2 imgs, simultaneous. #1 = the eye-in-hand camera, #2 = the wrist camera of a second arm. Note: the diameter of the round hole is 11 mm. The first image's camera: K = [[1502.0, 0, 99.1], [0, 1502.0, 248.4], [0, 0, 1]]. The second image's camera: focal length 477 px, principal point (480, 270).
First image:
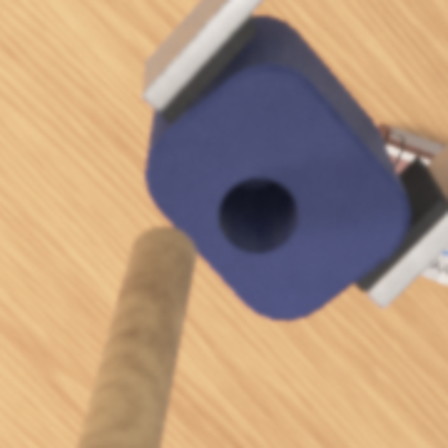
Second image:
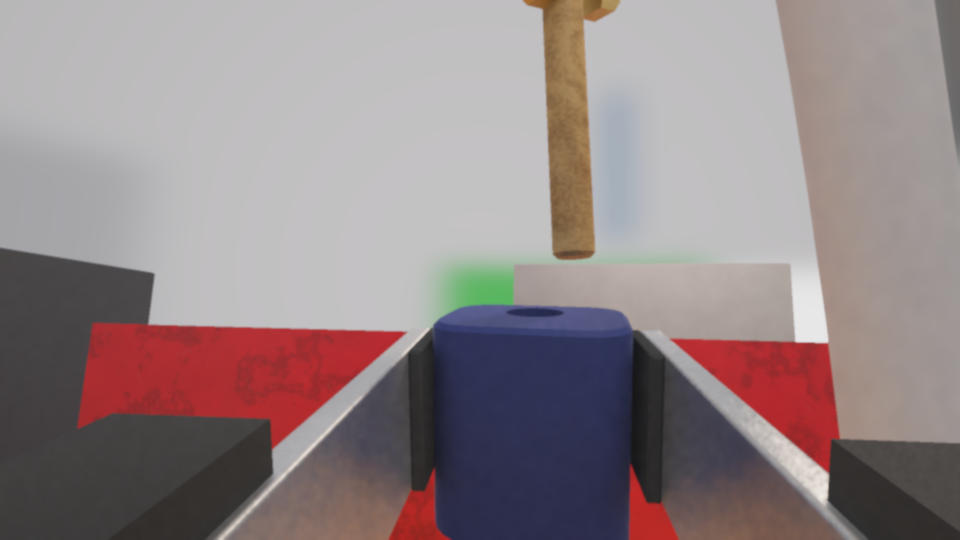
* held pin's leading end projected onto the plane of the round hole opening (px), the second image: (573, 305)
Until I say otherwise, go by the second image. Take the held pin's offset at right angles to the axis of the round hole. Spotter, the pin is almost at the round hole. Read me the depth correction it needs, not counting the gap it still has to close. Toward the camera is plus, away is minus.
+10.1 mm
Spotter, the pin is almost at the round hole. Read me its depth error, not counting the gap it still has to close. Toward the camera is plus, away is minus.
-10.1 mm
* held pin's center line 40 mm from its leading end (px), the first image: (124, 425)
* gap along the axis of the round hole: 9.9 mm
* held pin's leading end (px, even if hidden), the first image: (164, 252)
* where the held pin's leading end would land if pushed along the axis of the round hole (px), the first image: (166, 228)
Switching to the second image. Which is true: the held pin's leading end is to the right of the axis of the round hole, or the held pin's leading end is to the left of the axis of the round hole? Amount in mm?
right, 7.6 mm
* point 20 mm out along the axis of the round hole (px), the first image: (262, 266)
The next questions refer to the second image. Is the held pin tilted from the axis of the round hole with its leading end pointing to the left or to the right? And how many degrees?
right, 3°
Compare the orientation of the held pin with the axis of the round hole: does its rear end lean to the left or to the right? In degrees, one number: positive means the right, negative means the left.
-3
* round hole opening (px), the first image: (258, 216)
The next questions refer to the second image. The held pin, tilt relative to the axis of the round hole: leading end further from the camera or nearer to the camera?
nearer
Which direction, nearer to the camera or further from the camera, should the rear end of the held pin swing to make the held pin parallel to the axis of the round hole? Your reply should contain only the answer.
nearer
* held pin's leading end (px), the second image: (574, 257)
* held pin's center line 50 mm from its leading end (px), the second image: (563, 29)
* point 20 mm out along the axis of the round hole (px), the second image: (535, 205)
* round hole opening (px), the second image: (534, 312)
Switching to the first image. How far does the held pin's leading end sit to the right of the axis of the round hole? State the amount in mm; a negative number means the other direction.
-12.5
